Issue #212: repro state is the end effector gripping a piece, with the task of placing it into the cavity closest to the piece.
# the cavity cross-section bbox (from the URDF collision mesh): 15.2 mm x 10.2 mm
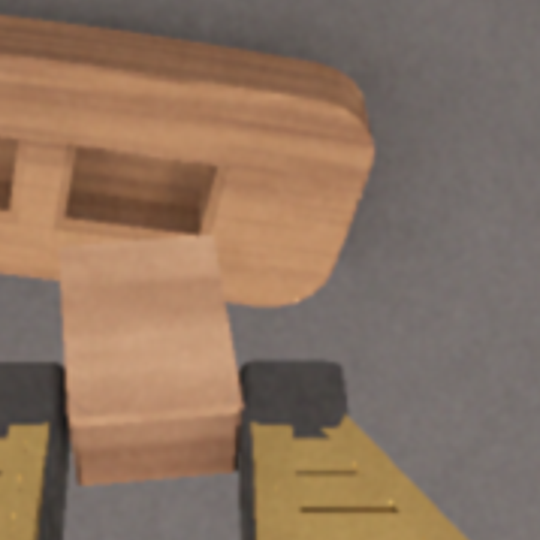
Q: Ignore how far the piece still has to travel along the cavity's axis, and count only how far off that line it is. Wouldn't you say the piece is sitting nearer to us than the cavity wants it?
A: Yes

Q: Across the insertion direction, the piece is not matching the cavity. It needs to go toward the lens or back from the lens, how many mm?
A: Back from the lens, 3.9 mm.

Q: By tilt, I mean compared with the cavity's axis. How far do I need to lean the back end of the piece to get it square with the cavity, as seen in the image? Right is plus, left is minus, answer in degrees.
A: -5.6°

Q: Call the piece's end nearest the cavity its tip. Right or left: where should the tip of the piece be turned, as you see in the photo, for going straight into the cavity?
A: right

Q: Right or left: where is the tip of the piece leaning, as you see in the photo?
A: left

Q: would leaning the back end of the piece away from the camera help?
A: no

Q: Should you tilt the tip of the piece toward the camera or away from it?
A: away

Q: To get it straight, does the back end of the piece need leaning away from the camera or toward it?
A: Toward the camera

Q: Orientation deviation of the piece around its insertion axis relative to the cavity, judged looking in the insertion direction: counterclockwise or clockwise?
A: counterclockwise

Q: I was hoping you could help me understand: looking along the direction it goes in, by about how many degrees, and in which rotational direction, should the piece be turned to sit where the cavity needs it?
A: 11.2° clockwise
